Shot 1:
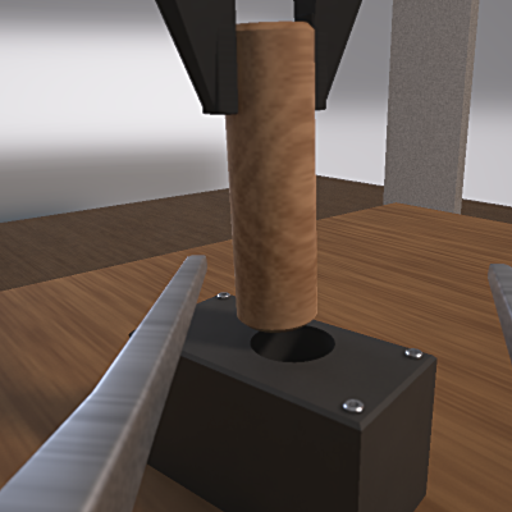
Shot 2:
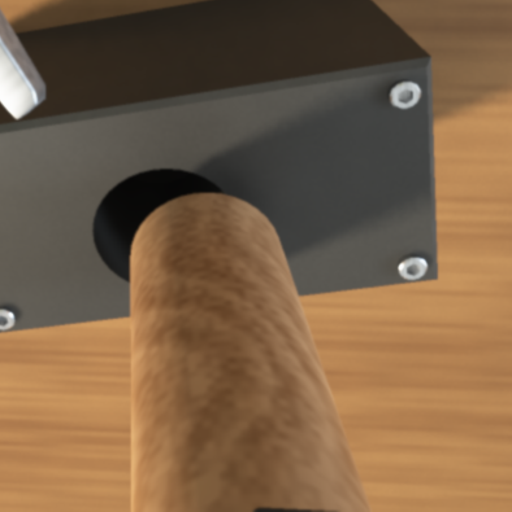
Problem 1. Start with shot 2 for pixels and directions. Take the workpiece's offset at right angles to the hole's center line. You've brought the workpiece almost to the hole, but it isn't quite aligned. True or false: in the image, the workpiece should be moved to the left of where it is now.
True
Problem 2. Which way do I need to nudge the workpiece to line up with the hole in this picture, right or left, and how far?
Left, 7 mm
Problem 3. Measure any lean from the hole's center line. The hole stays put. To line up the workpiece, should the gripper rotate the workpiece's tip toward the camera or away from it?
Rotate the tip 3° toward the camera.
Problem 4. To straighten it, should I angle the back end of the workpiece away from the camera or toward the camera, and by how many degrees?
Away from the camera, 3 degrees
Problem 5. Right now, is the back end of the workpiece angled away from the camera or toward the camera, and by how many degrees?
Toward the camera, 3 degrees
